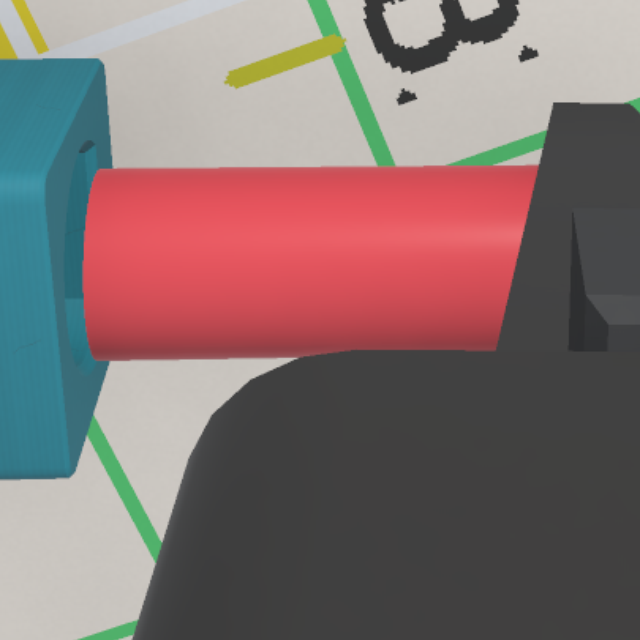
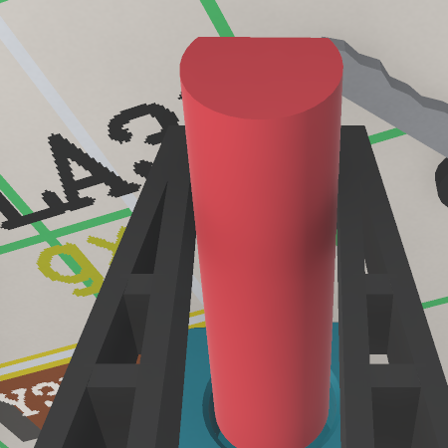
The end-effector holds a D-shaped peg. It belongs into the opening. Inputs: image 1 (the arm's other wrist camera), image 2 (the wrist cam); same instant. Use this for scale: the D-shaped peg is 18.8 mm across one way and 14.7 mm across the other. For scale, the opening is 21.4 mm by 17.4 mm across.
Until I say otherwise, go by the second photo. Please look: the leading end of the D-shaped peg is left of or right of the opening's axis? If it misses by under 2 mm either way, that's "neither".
neither
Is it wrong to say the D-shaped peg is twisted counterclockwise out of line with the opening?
Yes
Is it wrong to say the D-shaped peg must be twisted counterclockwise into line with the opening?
No
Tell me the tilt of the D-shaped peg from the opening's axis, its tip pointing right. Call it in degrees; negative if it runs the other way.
-1
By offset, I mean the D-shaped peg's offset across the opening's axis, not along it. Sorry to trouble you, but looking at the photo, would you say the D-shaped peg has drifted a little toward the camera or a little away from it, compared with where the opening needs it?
toward
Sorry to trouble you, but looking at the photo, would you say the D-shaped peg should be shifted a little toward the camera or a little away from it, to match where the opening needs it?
away
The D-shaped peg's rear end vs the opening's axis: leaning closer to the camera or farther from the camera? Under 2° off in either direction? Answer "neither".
neither
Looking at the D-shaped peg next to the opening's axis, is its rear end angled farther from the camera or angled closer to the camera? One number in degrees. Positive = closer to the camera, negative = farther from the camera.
-1
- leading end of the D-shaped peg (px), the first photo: (100, 263)
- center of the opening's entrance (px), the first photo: (88, 257)
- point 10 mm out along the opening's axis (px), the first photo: (190, 255)
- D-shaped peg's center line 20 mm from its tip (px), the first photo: (304, 261)
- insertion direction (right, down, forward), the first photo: [-1.00, 0.01, -0.05]
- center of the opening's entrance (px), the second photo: (272, 401)
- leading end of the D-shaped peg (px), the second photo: (271, 405)
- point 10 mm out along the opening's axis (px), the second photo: (270, 368)
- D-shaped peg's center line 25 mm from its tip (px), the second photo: (269, 312)
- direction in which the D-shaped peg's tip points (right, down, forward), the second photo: [-0.01, 0.72, 0.69]
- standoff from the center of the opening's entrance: 1.4 mm
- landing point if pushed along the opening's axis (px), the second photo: (272, 410)
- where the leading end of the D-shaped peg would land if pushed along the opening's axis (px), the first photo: (85, 264)
